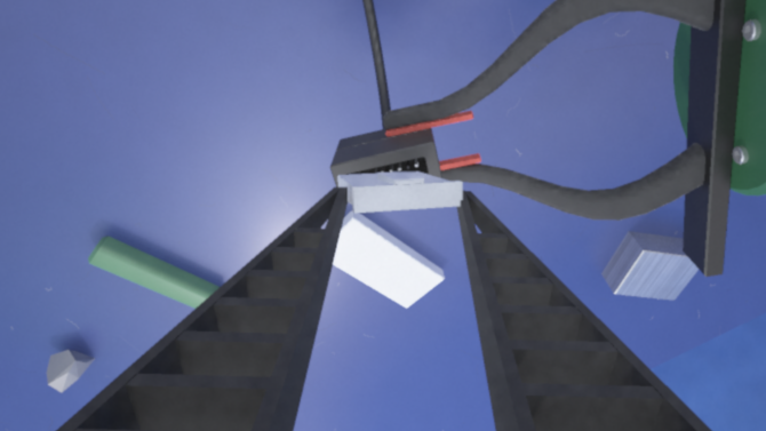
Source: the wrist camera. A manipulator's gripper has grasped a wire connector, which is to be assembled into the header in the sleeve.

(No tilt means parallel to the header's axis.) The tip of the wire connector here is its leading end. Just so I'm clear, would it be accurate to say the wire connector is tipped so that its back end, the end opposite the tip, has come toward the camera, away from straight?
Yes
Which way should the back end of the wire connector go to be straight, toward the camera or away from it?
Away from the camera, by 18°.
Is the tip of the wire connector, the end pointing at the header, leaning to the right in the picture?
No
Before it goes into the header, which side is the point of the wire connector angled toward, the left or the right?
It's angled toward the left.
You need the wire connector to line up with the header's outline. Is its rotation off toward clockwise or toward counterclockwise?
It's off toward clockwise.
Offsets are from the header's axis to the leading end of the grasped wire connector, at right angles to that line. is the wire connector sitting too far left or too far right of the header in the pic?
too far left
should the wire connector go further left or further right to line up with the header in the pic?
further right
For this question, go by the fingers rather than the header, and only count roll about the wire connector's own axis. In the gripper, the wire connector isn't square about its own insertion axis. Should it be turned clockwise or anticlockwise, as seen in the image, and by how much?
clockwise, 3°
